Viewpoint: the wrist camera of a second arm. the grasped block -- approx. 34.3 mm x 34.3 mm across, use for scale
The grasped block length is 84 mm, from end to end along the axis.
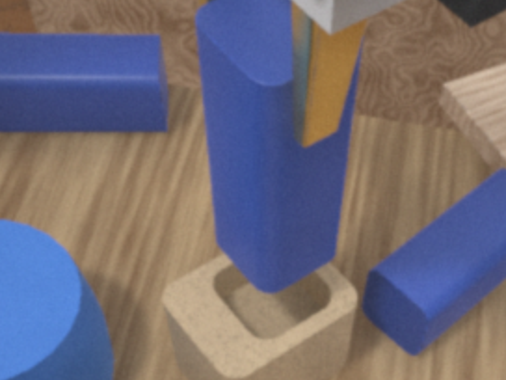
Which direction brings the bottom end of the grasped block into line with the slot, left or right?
left
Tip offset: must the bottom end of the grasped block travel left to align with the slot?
yes
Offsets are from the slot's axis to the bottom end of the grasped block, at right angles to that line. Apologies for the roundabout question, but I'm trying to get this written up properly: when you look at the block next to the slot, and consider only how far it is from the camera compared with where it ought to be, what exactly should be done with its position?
Move it closer to the camera
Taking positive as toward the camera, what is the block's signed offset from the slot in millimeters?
-3.5 mm
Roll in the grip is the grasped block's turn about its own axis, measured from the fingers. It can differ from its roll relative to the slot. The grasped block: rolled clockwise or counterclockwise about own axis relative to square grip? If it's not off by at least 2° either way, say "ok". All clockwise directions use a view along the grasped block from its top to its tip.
ok
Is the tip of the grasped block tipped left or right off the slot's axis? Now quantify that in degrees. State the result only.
0.0°
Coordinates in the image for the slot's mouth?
(272, 289)
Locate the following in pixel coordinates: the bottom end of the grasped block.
(275, 244)
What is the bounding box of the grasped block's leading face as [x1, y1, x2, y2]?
[208, 193, 343, 300]
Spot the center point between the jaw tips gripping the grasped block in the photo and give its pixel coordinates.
(271, 92)
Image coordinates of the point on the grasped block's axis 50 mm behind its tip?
(277, 132)
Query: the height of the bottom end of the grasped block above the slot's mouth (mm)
21.2 mm
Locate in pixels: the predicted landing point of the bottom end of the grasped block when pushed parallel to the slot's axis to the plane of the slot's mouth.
(275, 281)
